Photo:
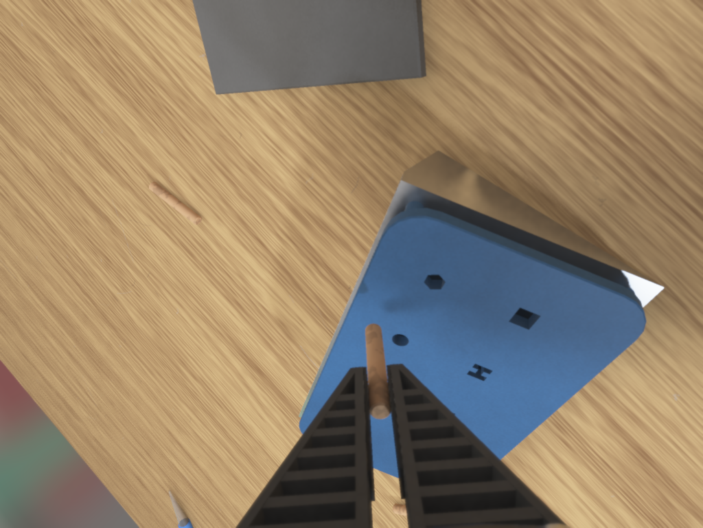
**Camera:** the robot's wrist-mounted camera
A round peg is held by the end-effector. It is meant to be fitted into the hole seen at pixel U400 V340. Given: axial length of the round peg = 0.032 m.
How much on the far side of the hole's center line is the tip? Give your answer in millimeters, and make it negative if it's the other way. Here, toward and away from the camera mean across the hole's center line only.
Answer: -12.2
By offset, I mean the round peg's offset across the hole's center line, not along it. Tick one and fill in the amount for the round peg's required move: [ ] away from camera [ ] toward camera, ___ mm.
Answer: Away from camera, 12.2 mm
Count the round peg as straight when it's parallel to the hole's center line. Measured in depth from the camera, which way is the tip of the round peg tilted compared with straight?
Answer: Away from the camera
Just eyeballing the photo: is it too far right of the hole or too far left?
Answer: It's too far left.
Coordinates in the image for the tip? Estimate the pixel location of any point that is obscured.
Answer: [373, 329]
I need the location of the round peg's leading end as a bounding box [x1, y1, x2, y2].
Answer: [366, 324, 379, 335]
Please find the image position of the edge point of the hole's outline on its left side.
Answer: [392, 337]
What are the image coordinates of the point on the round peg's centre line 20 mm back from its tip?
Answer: [377, 376]
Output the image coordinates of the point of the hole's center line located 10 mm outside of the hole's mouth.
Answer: [394, 365]
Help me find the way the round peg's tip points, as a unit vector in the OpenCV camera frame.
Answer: [0.00, -0.40, 0.92]
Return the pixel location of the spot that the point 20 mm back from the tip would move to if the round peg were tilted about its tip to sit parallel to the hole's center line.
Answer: [355, 390]
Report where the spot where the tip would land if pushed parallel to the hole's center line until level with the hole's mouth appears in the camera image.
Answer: [380, 304]
